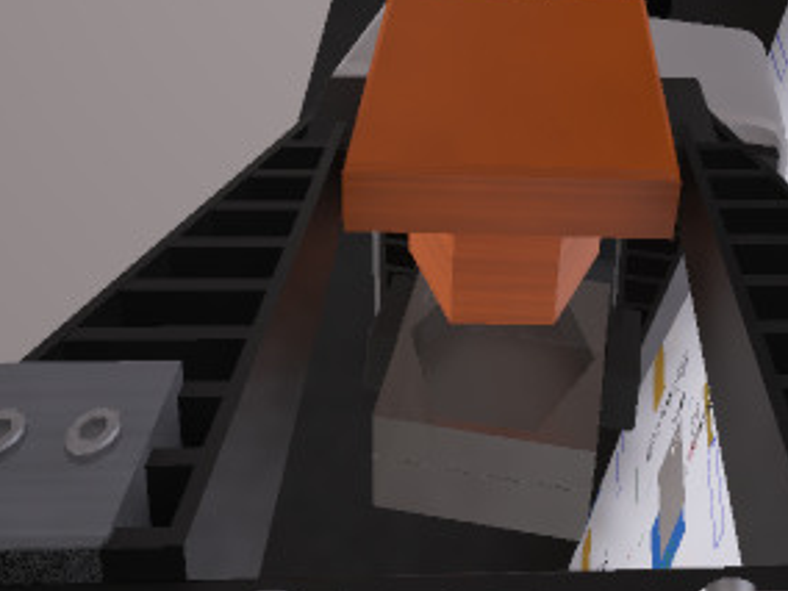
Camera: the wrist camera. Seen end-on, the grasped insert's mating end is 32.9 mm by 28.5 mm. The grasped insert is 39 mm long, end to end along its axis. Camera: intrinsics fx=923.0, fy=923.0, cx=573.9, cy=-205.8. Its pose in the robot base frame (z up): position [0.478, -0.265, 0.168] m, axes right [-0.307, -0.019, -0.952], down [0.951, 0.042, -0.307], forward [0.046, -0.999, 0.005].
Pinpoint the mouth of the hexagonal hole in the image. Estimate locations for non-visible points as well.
(501, 344)

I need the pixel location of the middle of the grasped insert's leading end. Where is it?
(504, 251)

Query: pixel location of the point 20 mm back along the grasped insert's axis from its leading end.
(510, 159)

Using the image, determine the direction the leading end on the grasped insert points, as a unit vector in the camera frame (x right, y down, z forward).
[-0.08, 0.93, 0.35]

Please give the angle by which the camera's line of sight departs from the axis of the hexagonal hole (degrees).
38

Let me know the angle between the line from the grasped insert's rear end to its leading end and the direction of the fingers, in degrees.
84

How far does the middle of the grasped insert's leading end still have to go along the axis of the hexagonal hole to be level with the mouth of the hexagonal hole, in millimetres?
29.6 mm

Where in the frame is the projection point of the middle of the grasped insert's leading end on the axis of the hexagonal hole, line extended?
(509, 225)

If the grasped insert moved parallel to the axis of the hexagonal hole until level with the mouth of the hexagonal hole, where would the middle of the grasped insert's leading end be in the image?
(496, 372)

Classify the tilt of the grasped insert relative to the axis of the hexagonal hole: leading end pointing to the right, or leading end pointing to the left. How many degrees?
0 deg

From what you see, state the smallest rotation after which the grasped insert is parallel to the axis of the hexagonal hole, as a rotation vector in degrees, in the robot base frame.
[0, 0, 0]

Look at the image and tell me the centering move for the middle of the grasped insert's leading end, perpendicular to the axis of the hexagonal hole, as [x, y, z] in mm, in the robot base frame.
[-1.8, -5.5, 0.1]

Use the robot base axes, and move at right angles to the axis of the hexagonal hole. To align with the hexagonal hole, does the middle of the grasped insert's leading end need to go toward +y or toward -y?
-y

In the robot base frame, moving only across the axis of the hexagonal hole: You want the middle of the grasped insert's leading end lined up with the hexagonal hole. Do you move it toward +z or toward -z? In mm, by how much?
0.1 mm +z

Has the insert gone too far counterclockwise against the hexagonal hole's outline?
Yes

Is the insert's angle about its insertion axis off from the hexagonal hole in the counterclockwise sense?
Yes.

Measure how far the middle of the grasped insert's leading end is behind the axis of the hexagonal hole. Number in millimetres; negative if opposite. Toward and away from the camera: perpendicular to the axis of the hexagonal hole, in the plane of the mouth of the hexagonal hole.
-5.8
